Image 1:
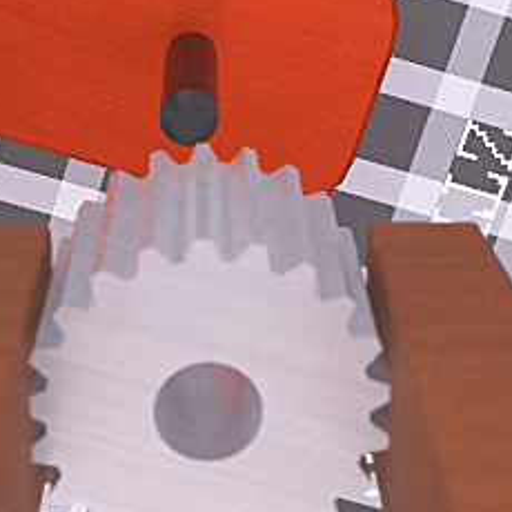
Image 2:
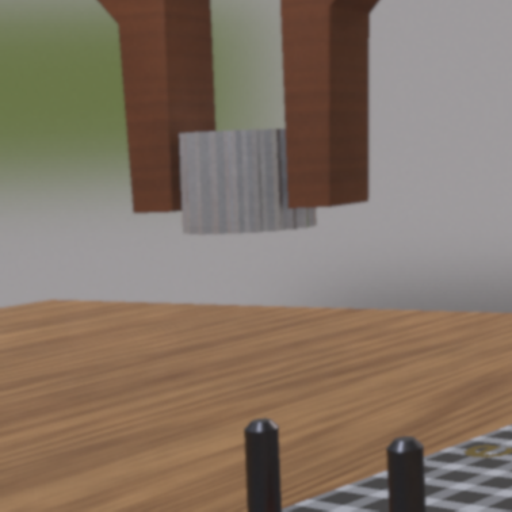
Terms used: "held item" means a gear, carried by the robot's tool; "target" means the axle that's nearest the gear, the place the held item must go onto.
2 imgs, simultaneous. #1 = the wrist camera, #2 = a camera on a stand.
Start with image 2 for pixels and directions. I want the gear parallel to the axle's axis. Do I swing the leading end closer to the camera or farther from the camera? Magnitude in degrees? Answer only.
0 degrees
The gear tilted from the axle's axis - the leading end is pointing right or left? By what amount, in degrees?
0 degrees
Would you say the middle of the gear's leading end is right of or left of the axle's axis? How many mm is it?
left, 1 mm
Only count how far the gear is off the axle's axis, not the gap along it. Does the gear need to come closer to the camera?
Yes.
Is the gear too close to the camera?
No.
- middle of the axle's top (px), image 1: [189, 122]
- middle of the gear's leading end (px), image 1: [207, 290]
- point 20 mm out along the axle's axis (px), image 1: [186, 187]
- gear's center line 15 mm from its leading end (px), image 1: [208, 378]
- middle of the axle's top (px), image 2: [261, 420]
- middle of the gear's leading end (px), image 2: [250, 229]
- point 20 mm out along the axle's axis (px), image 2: [257, 319]
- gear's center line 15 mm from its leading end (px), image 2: [247, 155]
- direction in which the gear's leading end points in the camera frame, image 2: [0.05, 1.00, -0.03]
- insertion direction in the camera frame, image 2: [0.05, 1.00, -0.03]
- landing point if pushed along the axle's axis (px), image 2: [257, 417]
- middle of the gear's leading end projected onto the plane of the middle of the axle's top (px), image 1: [207, 142]
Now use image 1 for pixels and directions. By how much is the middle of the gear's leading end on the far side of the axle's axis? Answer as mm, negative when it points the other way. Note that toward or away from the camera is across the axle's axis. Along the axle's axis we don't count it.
+2
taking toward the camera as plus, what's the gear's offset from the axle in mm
-2 mm
